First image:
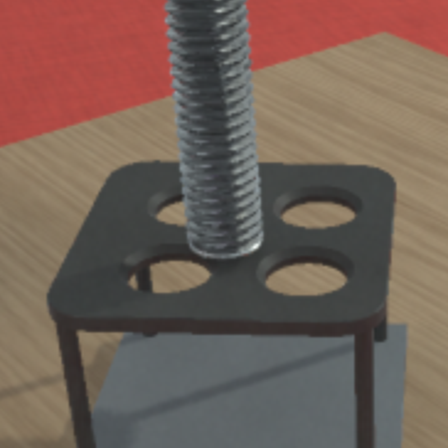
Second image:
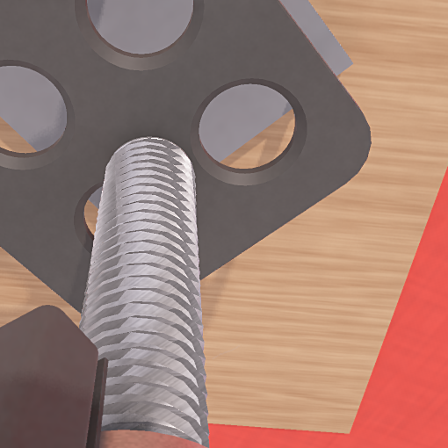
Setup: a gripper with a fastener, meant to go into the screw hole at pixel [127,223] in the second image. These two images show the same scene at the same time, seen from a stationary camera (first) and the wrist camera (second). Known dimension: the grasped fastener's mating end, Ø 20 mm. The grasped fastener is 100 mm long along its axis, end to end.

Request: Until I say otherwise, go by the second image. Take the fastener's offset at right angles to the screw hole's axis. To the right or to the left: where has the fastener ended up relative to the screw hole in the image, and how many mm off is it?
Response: To the right, 4.3 mm

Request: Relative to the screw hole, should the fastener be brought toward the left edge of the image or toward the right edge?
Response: It should be brought toward the left edge.

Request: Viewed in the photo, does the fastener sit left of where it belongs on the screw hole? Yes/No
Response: No

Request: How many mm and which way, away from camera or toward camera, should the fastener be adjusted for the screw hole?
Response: 15.3 mm away from the camera.

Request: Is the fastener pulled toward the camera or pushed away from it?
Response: pulled

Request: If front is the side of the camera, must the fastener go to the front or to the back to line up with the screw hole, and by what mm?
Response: To the back, 15.3 mm.
